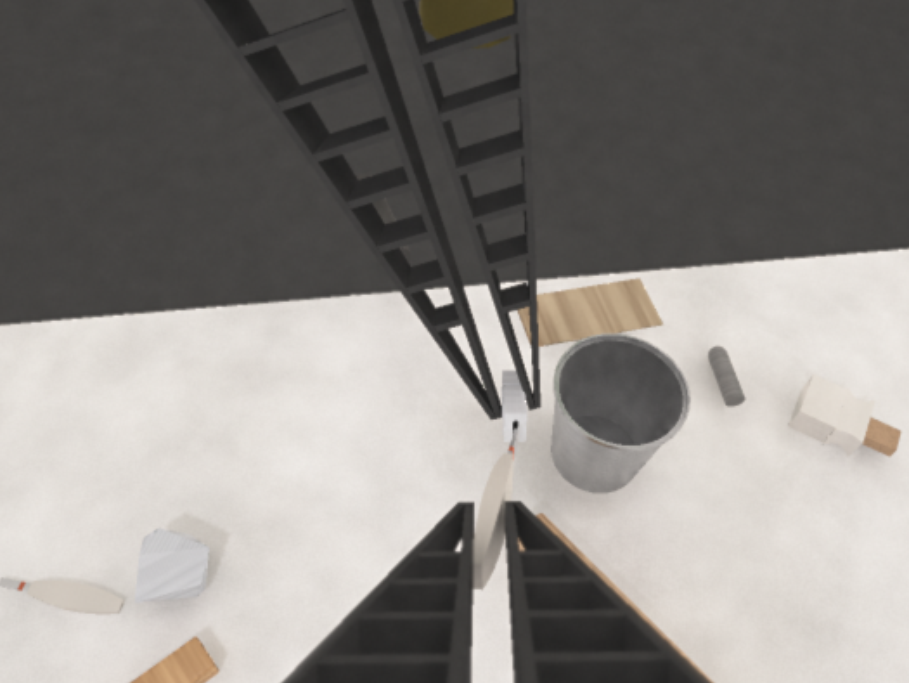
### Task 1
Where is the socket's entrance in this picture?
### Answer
[515, 427]
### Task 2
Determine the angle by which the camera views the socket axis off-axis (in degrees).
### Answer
29.9
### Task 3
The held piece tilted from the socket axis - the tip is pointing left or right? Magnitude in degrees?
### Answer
9.4° right
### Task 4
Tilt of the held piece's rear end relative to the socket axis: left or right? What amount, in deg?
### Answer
9.4° left
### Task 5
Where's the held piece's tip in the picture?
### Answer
[516, 435]
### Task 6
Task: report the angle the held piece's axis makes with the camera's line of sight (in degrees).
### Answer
28.0
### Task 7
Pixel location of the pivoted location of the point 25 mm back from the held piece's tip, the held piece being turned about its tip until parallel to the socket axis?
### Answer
[522, 501]
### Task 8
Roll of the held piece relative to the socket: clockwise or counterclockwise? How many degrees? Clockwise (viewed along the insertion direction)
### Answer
Unclear from this view: probably between 22.0° clockwise and 9.0° counterclockwise. I'd look again from closer, or from another side.
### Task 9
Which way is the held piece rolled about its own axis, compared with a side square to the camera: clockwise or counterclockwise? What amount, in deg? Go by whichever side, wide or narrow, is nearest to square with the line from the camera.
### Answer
Can't tell exactly from this view: probably between 9.0° counterclockwise and 39.0° counterclockwise. A closer look or another angle would help.
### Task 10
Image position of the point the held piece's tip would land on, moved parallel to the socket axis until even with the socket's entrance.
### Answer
[515, 423]
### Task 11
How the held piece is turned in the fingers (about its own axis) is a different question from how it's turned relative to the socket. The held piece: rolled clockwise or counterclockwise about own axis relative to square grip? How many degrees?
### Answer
Unclear from this view: probably between 24.0° clockwise and 6.0° counterclockwise. A closer look or another angle would help.
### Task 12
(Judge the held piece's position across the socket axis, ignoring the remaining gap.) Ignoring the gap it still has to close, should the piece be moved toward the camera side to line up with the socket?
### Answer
No
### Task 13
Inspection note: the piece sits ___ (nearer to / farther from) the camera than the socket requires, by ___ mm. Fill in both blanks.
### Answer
Nearer to, 1.1 mm
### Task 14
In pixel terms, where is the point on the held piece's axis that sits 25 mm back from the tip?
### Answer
[500, 494]
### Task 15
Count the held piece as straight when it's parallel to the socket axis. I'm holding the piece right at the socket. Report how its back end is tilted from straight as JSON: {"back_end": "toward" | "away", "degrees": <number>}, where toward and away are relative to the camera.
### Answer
{"back_end": "toward", "degrees": 4.1}
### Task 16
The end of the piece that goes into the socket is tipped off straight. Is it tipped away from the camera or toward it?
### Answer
away
